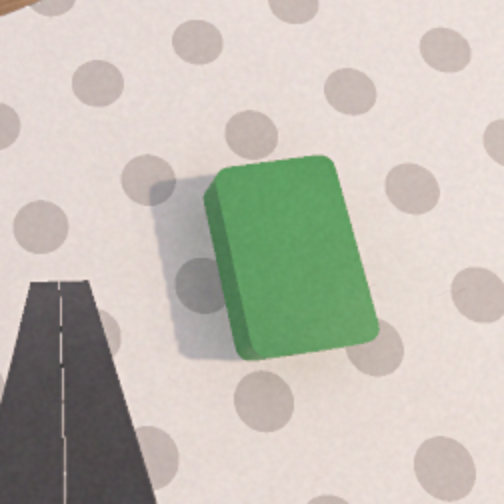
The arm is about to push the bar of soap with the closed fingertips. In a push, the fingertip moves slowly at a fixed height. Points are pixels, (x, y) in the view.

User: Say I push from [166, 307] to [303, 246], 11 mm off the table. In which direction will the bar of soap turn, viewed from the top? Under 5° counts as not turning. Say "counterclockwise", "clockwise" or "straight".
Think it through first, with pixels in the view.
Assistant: In the view, it goes mostly right.
The center of mass is at [285, 258].
The push's line passes through the center of mass.
Pushing right, through the center of mass, slides it with almost no turn.
Answer: straight
